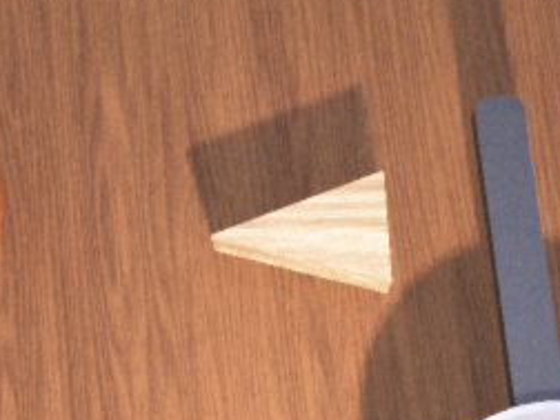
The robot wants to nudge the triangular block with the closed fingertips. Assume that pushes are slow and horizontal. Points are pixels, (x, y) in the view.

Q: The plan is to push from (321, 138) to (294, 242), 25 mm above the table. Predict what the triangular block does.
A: It slides, and turns counterclockwise by about 30° (seen from above).
